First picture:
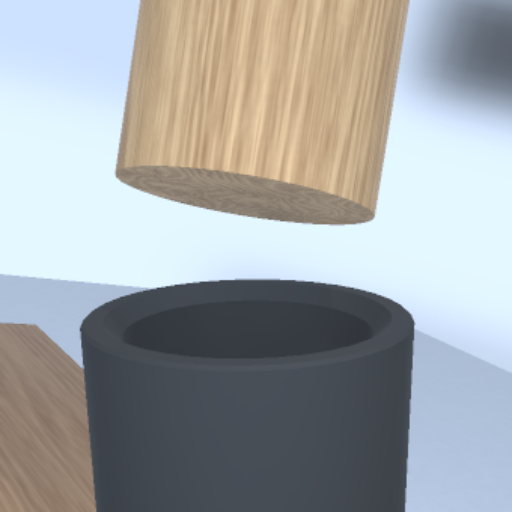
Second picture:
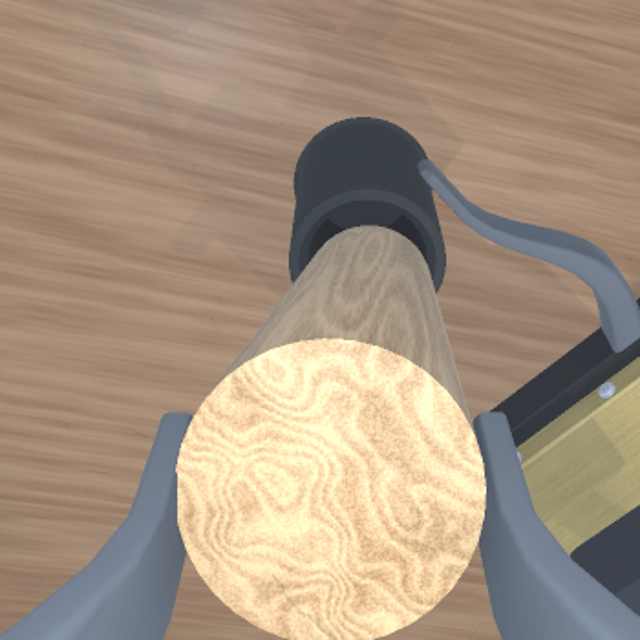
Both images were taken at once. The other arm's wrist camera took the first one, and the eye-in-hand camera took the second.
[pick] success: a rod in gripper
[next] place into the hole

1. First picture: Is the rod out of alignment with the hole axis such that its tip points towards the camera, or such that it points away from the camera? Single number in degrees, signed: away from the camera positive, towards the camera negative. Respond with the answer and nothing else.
-16

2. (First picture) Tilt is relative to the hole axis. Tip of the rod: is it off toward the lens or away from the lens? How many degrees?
Toward the lens, 16°

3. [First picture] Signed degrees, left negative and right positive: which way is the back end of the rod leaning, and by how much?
+10°

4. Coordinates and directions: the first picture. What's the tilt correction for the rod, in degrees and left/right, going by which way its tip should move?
10° right

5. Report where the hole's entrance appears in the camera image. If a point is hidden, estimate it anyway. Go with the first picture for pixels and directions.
(247, 314)

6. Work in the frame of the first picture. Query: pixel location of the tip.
(245, 198)

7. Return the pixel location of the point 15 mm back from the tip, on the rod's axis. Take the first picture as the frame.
(266, 62)

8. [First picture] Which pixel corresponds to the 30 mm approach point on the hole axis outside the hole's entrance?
(242, 33)

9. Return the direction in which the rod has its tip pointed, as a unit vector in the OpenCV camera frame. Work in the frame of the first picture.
[-0.15, 0.99, 0.05]

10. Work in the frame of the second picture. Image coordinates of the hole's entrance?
(367, 263)

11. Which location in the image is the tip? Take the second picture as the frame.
(369, 288)

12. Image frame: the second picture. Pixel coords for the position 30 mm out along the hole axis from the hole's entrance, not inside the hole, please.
(371, 323)

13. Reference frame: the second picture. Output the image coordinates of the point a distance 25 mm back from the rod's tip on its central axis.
(365, 306)

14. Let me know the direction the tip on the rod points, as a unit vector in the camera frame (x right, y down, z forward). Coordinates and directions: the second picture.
[0.01, -0.05, 1.00]

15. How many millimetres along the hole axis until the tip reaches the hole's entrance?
13.1 mm

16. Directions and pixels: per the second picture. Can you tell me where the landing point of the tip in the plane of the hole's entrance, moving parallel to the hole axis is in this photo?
(367, 263)

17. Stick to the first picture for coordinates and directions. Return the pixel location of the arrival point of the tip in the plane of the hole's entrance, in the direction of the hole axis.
(247, 314)

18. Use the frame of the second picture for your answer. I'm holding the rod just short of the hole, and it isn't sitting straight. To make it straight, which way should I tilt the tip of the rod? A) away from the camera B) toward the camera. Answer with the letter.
B
